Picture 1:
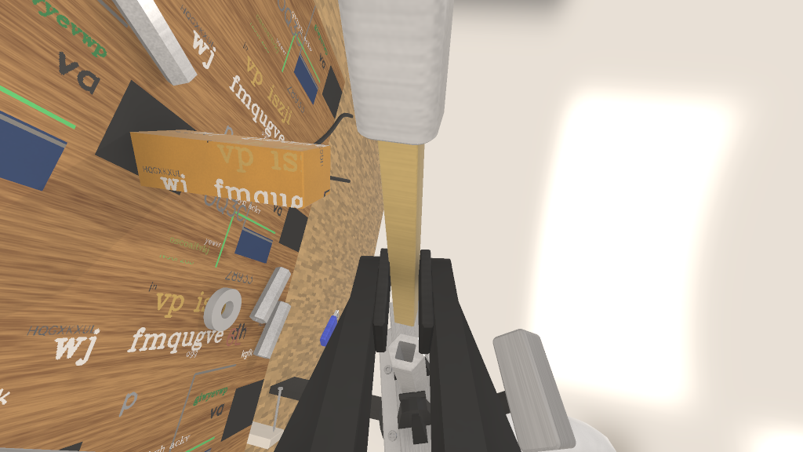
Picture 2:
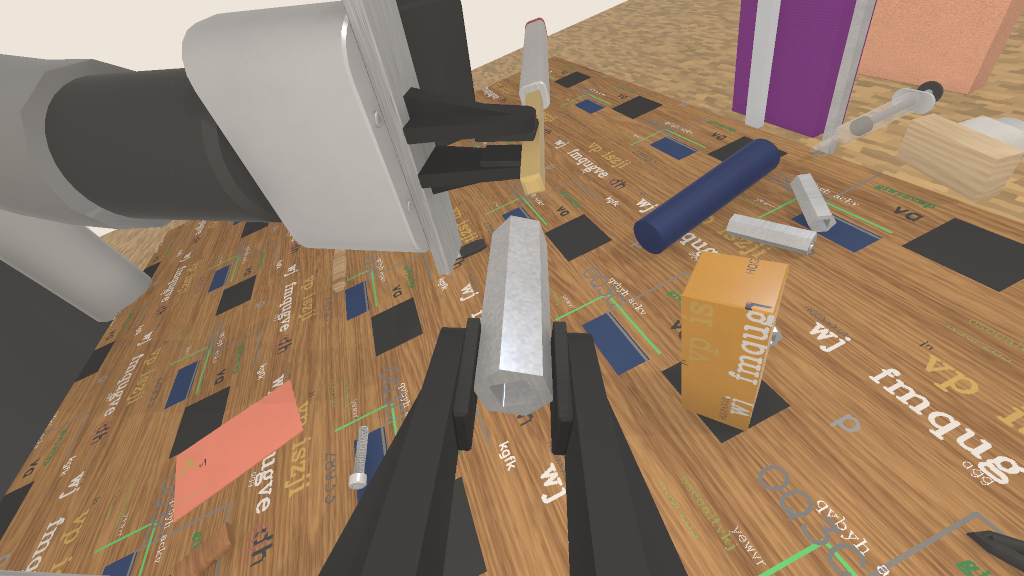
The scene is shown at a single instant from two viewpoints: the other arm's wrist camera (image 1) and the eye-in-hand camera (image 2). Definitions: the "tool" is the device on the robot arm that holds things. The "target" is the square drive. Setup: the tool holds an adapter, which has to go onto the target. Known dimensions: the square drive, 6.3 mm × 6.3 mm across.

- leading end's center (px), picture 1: (405,351)
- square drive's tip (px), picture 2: (532,186)
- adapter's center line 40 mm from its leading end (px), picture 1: (412,378)
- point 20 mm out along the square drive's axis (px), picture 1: (406,339)
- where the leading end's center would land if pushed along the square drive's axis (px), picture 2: (522,188)

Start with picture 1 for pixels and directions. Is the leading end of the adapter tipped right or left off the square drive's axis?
left

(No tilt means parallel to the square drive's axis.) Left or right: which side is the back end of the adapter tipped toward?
Right
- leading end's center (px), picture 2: (519,237)
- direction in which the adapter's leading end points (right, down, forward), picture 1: [-0.09, -0.63, -0.77]

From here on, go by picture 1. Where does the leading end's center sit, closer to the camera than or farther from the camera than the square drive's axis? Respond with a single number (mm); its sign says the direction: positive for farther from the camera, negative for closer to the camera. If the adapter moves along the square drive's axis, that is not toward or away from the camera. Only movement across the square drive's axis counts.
-3.0

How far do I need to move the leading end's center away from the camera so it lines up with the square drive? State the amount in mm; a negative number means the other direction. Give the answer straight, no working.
3.0
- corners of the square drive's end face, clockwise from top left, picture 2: (521,181), (538,177), (543,191), (526,196)
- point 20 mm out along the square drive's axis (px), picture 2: (531,226)
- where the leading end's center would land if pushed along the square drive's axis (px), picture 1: (404,325)
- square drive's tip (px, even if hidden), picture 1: (406,316)
